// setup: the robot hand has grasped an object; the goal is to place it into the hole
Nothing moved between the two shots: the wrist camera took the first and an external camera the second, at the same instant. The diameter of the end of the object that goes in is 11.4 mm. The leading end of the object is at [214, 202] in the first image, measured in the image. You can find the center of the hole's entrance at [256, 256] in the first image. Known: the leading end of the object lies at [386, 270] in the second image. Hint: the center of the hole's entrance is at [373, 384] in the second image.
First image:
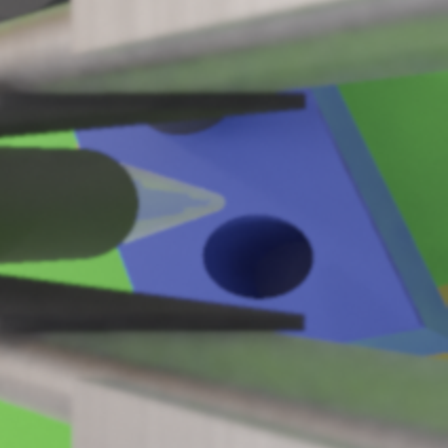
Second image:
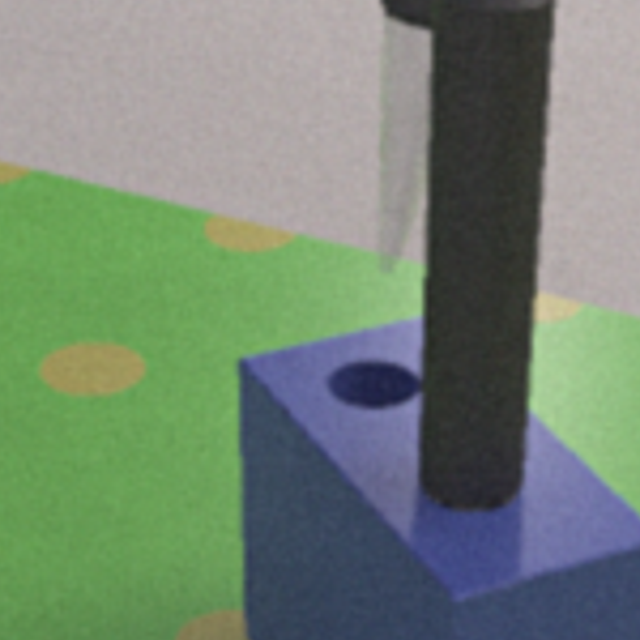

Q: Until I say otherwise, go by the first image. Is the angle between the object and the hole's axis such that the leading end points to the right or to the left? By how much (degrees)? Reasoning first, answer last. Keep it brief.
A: Leading end at [214, 202]
30 mm back along its center line: [81, 203]
If it were straight, that would be at [138, 160]
The difference has a component of 66.3 px to the left
At about 10.57 px/mm, that's 66.3 / 10.57 = 6.3 mm
Its rear end leans asin(6.3 / 30) = 12° that way, so its leading end points to the right
=> right, 12 deg
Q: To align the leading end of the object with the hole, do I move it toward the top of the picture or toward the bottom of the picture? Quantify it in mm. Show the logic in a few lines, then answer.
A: Leading end at [214, 202], hole at [256, 256]
Gap along the axis ≈ 18.7 mm
Pushed straight in, it lands at [251, 222]
Its miss has a component of 34.5 px toward the top of the picture
Scale that way ≈ 7.14 px/mm
Offset = 34.5 / 7.14 = 4.8 mm
=> down, 4.8 mm
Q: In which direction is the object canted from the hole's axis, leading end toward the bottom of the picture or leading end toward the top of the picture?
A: up
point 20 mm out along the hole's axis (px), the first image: [216, 237]
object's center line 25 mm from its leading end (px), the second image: [424, 63]
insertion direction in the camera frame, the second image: [-0.05, 0.78, 0.62]
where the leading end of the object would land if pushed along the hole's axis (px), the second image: [383, 403]
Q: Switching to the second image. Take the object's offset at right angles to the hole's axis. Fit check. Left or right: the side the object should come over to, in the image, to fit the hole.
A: Left
